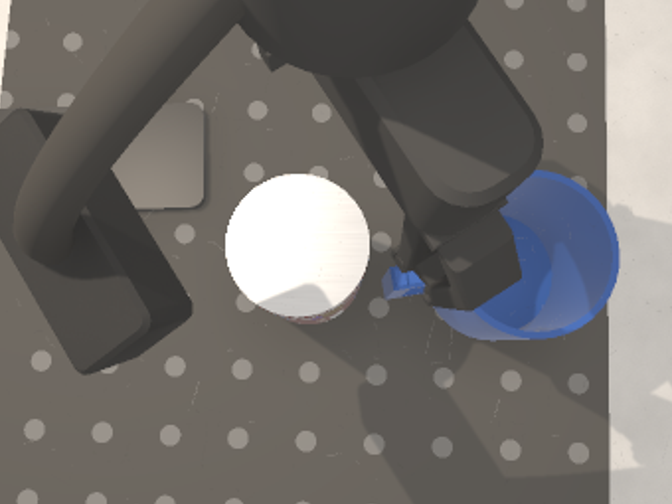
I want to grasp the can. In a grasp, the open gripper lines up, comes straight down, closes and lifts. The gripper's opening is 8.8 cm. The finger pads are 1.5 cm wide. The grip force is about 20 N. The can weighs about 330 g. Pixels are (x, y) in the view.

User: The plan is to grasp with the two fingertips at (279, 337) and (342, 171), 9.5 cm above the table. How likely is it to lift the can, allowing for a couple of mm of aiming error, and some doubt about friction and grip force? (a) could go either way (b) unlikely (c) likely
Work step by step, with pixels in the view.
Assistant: Way in: clear.
The fingers overlap it by 2.7 cm from their tips.
Width at the pads: 6.5 cm
Once gripped, the pads press on it head-on.
Weight: about 330 g
Center of mass: (304, 259), 0.5 cm horizontally from the middle of where it's gripped
The pads can hold that.
Answer: c
